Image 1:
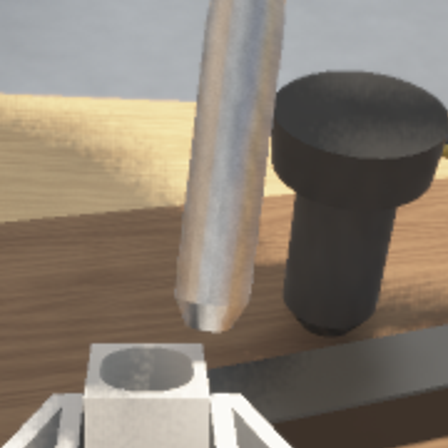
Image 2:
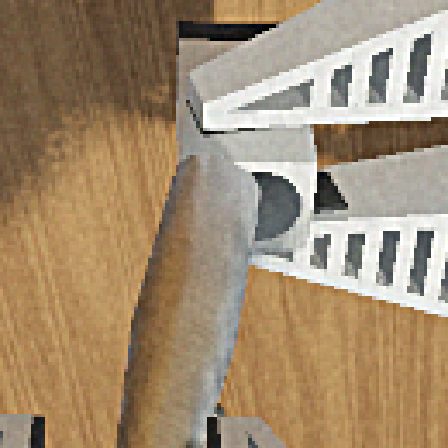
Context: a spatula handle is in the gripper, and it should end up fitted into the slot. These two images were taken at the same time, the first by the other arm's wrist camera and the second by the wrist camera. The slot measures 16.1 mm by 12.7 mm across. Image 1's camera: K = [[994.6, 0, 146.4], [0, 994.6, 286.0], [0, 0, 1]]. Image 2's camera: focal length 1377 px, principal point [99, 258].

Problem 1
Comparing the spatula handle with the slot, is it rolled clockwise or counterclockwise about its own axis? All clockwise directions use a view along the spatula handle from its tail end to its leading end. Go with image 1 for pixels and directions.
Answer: clockwise
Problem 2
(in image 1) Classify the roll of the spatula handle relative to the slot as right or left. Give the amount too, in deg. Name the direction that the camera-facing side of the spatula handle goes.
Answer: left, 23.9 deg
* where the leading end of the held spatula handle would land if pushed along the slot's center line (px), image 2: [217, 158]
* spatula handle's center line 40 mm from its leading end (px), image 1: [244, 32]
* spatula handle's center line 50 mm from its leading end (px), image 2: [172, 382]
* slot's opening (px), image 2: [247, 206]
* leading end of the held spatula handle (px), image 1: [208, 326]
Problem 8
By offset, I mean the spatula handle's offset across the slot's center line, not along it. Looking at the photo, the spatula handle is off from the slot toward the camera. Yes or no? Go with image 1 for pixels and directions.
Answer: No
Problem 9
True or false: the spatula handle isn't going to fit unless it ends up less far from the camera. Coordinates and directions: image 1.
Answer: True
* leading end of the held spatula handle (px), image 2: [219, 175]
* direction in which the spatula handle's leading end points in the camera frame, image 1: [-0.11, 0.98, 0.15]
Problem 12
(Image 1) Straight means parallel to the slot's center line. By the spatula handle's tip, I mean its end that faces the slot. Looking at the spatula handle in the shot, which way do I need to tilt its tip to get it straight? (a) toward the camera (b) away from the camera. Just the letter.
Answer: b
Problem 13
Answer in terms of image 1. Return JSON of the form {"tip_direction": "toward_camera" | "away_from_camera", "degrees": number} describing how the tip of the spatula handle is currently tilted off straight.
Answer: {"tip_direction": "toward_camera", "degrees": 9.1}
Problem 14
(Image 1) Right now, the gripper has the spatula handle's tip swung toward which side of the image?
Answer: Left
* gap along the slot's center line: 4 mm
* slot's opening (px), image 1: [146, 368]
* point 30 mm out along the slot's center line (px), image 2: [261, 340]
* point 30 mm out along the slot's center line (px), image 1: [146, 148]
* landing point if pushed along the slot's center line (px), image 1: [208, 355]
